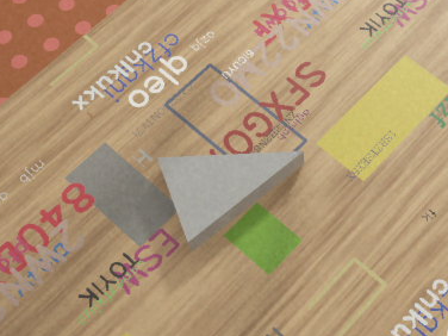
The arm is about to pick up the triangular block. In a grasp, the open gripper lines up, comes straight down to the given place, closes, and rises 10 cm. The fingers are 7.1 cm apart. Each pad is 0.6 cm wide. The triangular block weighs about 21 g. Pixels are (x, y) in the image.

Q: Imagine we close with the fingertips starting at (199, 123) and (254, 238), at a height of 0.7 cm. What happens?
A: It's held firmly, and lifts cleanly.
